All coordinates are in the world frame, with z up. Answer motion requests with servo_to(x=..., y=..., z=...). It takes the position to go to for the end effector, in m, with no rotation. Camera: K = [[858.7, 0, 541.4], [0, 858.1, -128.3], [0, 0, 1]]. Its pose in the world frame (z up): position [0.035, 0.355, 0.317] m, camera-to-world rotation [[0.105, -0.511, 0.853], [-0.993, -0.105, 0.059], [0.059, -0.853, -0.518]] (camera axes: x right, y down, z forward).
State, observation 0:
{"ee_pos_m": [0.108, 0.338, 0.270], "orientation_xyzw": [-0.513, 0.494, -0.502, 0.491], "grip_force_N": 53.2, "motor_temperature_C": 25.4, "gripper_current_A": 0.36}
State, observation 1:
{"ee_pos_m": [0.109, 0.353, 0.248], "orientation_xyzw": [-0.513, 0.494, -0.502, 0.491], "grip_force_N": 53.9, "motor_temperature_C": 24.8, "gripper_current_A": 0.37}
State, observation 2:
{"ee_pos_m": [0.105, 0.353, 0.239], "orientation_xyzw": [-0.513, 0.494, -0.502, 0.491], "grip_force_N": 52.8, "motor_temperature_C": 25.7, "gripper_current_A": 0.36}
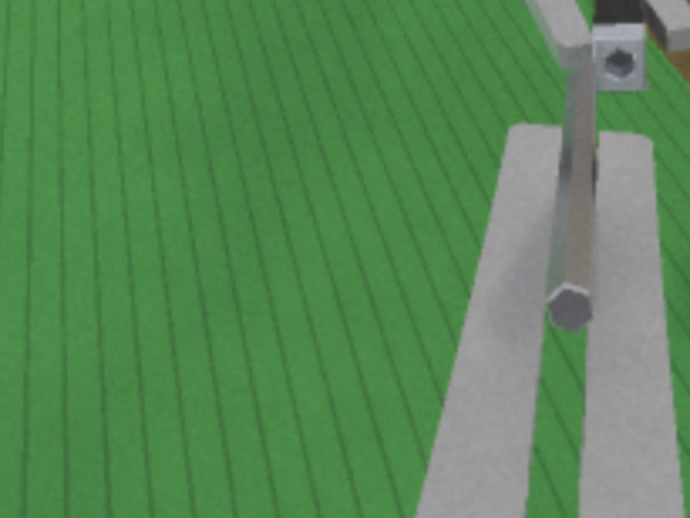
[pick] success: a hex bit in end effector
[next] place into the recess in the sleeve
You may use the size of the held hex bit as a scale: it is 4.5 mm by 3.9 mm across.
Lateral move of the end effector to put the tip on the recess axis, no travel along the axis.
servo_to(x=0.105, y=0.347, z=0.240)
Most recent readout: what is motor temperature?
25.7 C
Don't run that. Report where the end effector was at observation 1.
[0.109, 0.353, 0.248]
